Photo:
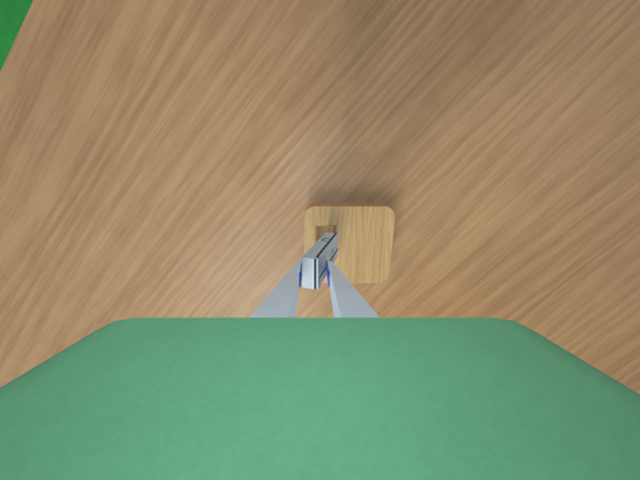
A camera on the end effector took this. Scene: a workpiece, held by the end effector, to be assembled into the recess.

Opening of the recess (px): (326, 240)
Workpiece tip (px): (331, 244)
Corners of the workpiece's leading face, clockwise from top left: (325, 232), (338, 233), (337, 256), (325, 255)
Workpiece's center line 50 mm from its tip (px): (315, 265)
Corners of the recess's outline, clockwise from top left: (317, 226), (335, 226), (334, 254), (317, 254)
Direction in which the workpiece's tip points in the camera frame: [0.30, -0.27, 0.91]
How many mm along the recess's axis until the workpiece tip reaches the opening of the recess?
Hard to tell at this size: roughly 0 to 19 mm. A closer look would help.
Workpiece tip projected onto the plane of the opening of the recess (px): (331, 242)
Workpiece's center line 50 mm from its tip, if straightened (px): (336, 266)
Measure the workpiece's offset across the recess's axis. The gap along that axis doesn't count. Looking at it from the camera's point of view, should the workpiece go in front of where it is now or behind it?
front
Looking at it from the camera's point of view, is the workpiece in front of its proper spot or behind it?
behind
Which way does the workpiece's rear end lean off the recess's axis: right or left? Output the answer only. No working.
Left
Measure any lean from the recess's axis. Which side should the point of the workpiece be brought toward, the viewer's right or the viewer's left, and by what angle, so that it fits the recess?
The viewer's left, 17°
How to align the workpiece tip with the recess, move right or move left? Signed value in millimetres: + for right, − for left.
-5
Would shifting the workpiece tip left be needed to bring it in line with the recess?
Yes
